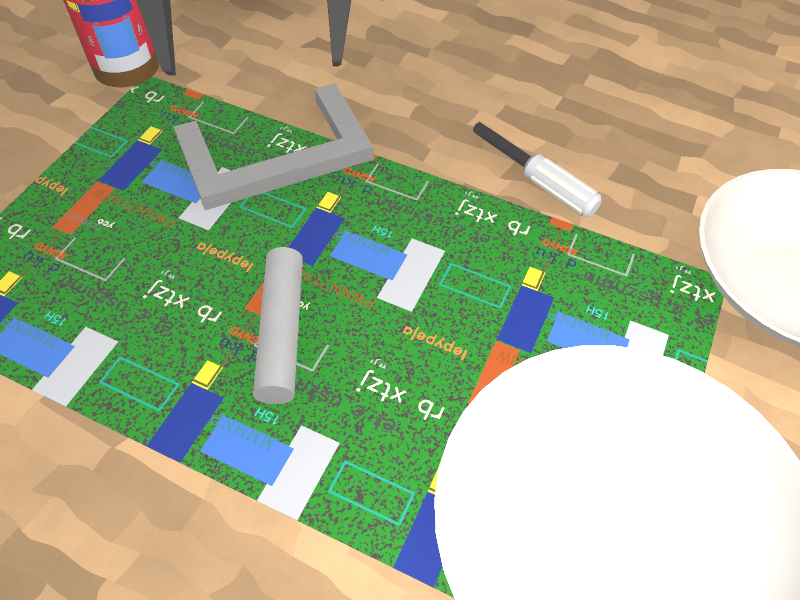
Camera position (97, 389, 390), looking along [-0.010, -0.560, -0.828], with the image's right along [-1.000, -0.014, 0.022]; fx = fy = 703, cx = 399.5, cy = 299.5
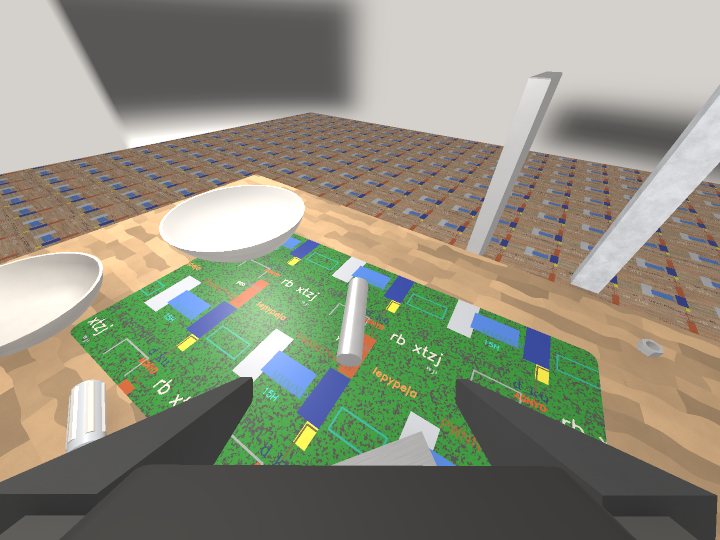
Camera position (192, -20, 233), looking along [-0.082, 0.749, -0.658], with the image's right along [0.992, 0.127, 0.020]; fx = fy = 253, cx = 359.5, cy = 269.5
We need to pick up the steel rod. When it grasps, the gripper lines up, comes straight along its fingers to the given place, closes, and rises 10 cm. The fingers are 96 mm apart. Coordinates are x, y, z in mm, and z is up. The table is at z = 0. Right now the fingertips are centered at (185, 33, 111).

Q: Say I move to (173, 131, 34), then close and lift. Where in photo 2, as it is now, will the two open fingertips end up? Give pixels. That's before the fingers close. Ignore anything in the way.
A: (306, 321) and (405, 322)

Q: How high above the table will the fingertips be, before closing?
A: 34 mm

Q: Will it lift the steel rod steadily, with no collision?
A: No

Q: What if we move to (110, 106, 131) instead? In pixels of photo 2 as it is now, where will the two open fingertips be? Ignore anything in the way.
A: (184, 247) and (330, 250)

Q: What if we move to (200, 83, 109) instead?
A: (311, 312) and (465, 314)

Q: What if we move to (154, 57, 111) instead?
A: (217, 337) and (390, 339)

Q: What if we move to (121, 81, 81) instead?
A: (207, 327) and (342, 329)
